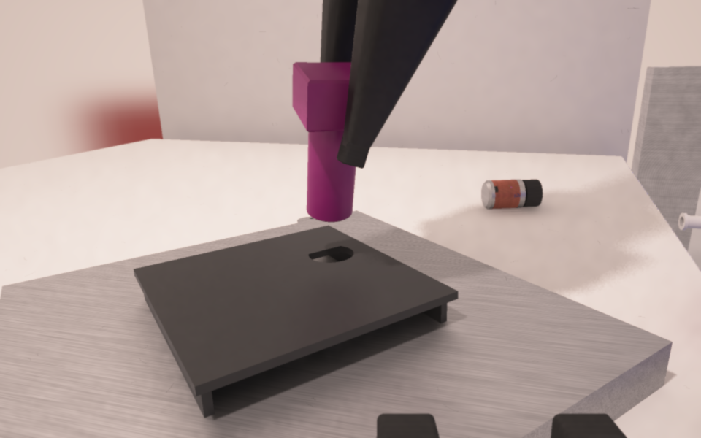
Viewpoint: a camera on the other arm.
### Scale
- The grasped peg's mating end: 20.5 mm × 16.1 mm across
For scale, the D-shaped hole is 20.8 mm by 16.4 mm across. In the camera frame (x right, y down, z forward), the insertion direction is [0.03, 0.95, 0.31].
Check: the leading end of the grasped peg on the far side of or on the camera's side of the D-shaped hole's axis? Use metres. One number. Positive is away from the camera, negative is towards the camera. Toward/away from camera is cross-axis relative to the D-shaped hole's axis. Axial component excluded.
0.0000

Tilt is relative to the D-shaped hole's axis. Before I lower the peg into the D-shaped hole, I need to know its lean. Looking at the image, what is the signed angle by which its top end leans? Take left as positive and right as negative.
-5°

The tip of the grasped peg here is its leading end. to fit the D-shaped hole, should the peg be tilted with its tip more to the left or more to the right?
right

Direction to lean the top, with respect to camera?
Away from the camera.

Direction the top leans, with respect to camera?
Toward the camera.

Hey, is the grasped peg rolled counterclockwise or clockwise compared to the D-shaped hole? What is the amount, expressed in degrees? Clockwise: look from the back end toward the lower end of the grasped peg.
16° clockwise

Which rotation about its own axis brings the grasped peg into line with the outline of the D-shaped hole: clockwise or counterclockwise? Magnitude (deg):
16° counterclockwise
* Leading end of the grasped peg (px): (329, 210)
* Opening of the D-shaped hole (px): (331, 253)
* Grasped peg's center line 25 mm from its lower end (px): (332, 158)
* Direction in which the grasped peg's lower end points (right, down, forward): [-0.07, 0.86, 0.51]
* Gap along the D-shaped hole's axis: 0.0205 m
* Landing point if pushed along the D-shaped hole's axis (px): (331, 253)
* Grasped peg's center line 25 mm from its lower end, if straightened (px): (327, 155)
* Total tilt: 14°
